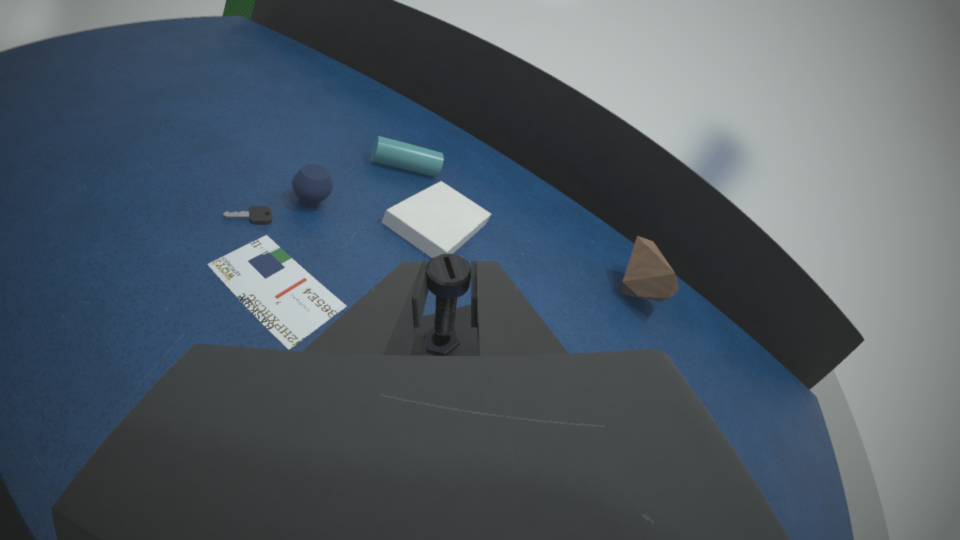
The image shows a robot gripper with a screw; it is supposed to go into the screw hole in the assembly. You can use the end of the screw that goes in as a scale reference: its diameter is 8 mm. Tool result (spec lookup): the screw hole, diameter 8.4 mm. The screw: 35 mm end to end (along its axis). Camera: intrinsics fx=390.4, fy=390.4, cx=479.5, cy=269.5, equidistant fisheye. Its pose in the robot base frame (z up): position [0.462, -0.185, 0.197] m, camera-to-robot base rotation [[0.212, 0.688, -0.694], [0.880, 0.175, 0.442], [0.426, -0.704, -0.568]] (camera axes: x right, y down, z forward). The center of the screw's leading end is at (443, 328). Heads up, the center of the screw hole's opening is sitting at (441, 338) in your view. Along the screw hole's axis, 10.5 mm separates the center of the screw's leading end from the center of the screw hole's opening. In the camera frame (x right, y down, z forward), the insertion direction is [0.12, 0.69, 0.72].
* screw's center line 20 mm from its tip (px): (446, 296)
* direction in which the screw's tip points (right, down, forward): [-0.12, 0.70, 0.71]
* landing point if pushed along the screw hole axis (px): (448, 342)
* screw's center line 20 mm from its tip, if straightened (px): (433, 296)
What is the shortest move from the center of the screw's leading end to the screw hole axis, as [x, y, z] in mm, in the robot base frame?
[-3.2, -2.4, -1.5]
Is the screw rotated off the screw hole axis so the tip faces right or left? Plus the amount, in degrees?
13° left
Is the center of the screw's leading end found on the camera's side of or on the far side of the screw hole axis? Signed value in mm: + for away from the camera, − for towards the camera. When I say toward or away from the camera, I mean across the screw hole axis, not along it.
-3.5
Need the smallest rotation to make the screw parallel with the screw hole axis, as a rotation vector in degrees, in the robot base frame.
[13, -2, -1]
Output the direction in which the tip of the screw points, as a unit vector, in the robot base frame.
[-0.03, 0.33, -0.94]
